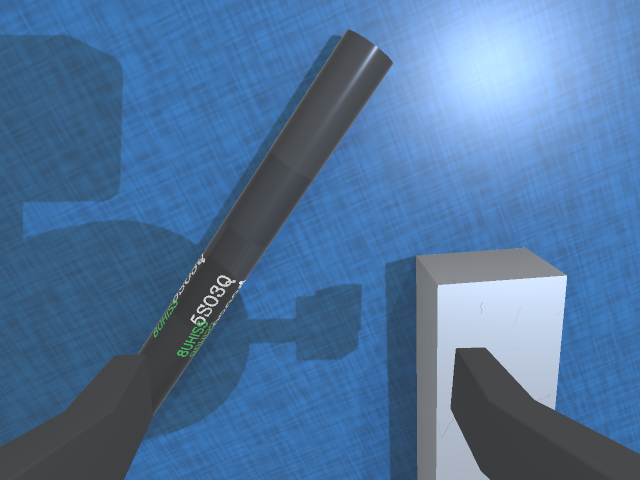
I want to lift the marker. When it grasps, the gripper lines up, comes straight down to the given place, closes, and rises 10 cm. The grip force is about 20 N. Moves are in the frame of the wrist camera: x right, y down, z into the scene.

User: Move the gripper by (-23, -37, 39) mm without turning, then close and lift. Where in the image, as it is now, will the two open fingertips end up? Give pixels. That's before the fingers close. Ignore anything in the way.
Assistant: (120, 229) and (347, 226)

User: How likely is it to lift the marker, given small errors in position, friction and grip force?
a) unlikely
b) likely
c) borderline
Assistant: b
